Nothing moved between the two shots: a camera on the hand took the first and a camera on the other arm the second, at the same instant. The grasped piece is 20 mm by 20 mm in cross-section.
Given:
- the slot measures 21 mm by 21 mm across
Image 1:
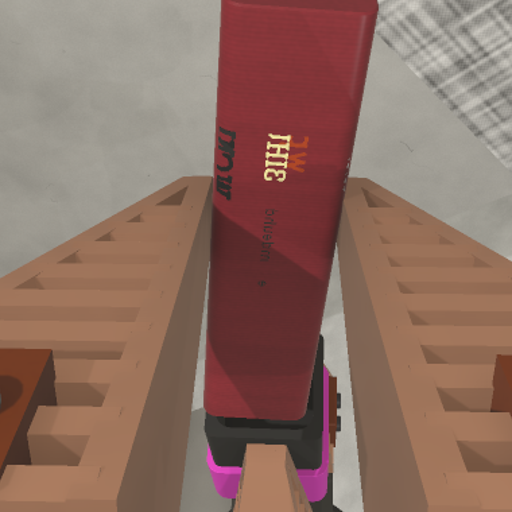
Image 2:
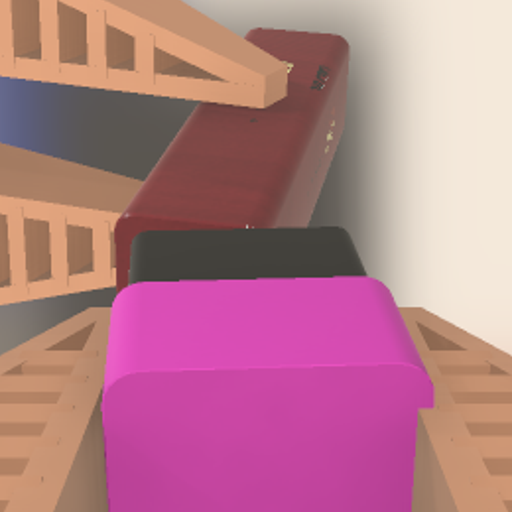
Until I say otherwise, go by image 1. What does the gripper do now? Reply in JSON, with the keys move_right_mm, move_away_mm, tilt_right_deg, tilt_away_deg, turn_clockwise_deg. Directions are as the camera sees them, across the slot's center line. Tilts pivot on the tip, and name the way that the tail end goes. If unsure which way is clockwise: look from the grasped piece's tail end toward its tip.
{"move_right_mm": 2.0, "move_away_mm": 5.8, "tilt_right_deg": -9, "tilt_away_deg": -14, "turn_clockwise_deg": 2}
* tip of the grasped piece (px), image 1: (255, 377)
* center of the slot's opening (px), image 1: (265, 382)
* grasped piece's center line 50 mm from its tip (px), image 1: (277, 179)
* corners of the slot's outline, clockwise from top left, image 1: (222, 338), (314, 340), (312, 430), (214, 426)
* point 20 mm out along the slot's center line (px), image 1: (261, 341)
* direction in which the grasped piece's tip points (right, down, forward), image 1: [-0.07, 0.75, 0.65]
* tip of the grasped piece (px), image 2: (189, 289)
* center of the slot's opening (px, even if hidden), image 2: (242, 330)
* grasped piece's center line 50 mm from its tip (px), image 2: (261, 149)
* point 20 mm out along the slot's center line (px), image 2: (233, 270)
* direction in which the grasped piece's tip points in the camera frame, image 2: [-0.19, 0.52, -0.83]
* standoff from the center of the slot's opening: 16 mm
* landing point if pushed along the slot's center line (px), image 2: (191, 339)
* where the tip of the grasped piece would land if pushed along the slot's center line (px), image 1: (259, 408)
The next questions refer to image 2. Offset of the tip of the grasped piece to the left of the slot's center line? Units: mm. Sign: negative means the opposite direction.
6
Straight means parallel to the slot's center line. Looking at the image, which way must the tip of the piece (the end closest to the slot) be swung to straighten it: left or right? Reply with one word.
right
